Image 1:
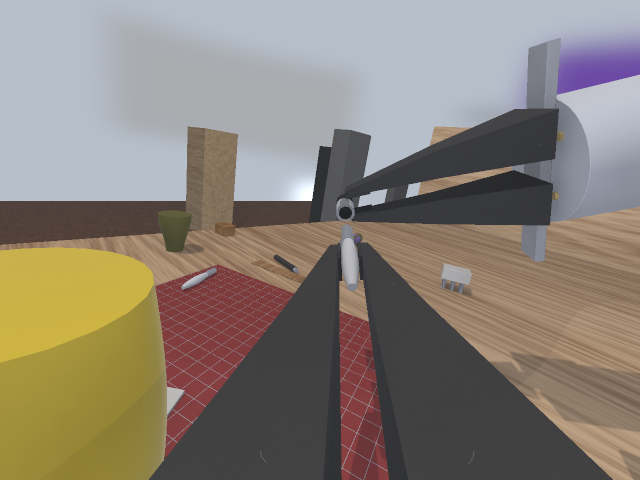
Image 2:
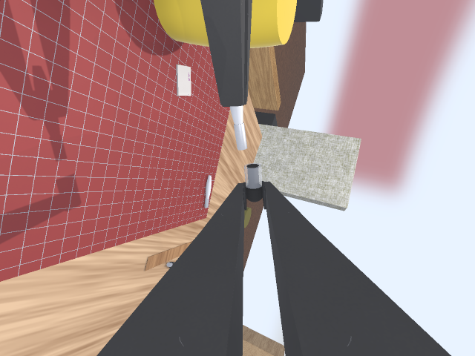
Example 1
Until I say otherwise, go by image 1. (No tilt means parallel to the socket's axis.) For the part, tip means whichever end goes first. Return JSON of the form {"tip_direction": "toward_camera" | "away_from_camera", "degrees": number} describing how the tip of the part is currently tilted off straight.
{"tip_direction": "toward_camera", "degrees": 4}
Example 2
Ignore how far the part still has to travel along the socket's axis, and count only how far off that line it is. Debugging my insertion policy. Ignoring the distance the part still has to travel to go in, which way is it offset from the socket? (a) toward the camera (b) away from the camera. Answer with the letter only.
b
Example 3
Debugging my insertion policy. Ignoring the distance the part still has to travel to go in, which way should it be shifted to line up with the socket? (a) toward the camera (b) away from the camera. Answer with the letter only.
a
